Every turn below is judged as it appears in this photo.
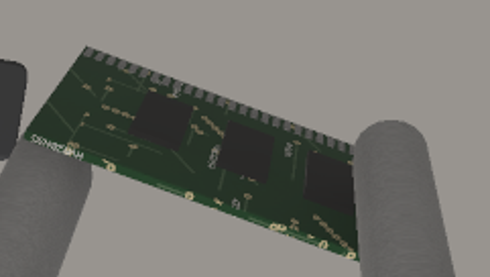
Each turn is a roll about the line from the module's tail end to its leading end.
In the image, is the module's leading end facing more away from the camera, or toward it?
away

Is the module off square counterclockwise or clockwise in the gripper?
clockwise

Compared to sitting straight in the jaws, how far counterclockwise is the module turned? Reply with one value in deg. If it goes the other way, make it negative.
-21
